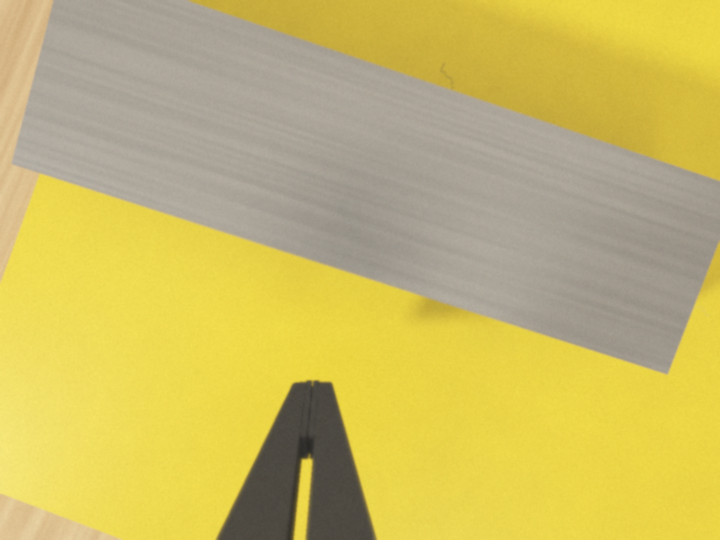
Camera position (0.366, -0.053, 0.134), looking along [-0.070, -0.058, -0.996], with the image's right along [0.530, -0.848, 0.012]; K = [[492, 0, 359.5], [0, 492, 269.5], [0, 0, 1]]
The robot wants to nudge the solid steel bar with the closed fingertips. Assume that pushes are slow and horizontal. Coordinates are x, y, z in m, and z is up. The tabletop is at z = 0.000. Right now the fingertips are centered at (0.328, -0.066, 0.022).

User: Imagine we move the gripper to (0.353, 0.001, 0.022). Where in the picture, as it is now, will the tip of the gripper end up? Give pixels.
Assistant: (119, 144)

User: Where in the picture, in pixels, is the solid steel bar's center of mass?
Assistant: (376, 181)

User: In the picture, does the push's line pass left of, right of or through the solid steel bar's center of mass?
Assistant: Left of it

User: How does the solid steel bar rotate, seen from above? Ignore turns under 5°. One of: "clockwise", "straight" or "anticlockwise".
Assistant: clockwise

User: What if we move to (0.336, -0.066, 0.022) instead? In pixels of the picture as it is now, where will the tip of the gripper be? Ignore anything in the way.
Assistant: (331, 362)
